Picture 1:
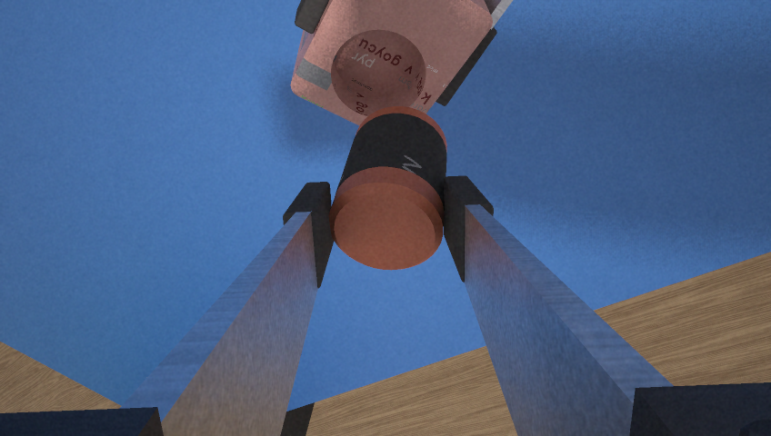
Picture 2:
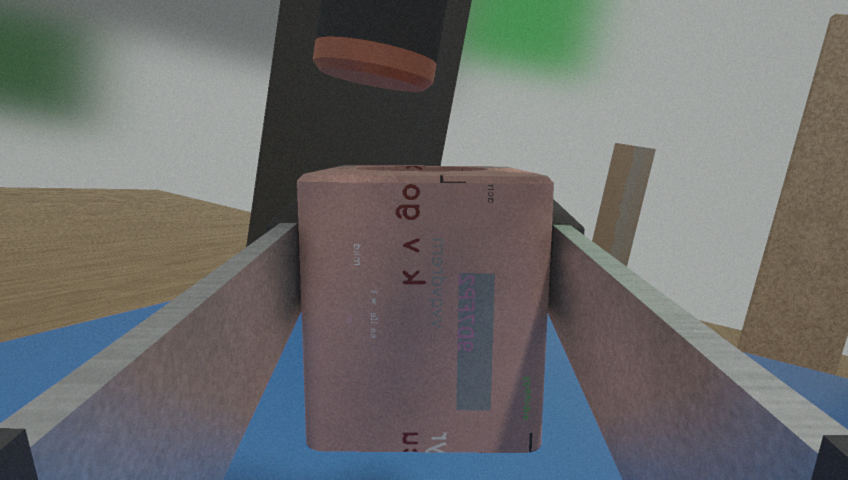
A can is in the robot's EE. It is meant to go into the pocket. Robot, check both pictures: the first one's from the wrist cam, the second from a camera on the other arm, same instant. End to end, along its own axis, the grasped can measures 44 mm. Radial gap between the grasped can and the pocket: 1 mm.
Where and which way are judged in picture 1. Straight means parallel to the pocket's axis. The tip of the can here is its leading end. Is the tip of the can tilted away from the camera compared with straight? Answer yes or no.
yes

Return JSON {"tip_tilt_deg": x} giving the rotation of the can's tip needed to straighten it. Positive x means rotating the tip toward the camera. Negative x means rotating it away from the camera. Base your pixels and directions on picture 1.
{"tip_tilt_deg": 5}

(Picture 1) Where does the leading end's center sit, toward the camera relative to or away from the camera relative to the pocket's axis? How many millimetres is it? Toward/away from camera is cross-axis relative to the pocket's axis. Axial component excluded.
away, 13.6 mm

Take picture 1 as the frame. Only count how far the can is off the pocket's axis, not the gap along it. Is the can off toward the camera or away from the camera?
away from the camera

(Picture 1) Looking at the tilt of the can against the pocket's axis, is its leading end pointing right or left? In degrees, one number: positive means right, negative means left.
8
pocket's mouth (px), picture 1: (378, 76)
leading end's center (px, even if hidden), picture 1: (400, 145)
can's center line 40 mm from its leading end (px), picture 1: (385, 225)
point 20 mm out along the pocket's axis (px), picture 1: (379, 108)
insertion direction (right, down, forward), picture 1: [-0.03, -0.70, 0.71]
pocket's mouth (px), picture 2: (422, 168)
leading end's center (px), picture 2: (372, 80)
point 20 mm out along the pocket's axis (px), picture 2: (422, 83)
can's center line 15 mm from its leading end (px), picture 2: (382, 18)
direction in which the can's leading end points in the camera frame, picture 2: [-0.17, 0.97, 0.16]
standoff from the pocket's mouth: 21.5 mm
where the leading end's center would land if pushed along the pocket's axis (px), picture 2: (373, 166)
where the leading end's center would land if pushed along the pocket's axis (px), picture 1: (397, 110)
